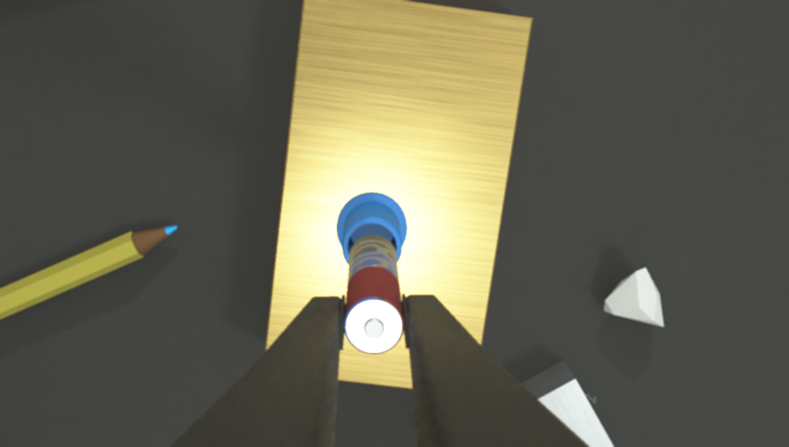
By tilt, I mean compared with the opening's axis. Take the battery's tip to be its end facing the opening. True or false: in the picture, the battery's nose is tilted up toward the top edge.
True
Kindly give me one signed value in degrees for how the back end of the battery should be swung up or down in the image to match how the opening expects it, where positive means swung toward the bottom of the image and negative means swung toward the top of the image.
-2°
